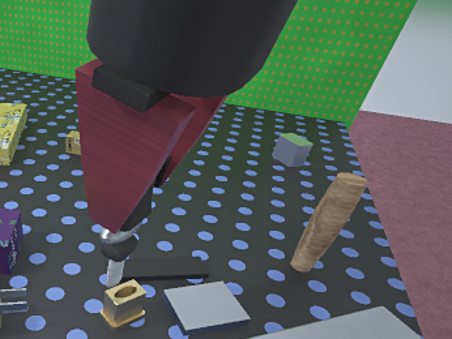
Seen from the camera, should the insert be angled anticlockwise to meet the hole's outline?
No
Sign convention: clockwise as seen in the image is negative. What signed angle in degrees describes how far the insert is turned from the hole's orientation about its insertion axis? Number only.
25
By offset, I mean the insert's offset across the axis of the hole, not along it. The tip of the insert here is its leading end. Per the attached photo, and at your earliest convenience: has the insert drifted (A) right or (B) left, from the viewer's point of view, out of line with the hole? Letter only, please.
B
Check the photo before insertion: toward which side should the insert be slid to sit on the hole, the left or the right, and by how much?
The right, 8.9 mm
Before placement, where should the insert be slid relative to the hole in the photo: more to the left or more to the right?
It should be slid more to the right.
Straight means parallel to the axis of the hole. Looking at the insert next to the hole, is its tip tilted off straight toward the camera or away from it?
Its tip is tilted off toward the camera.
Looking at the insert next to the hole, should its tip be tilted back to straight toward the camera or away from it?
Its tip should be tilted back away from the camera.
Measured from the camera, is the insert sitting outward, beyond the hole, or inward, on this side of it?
Inward
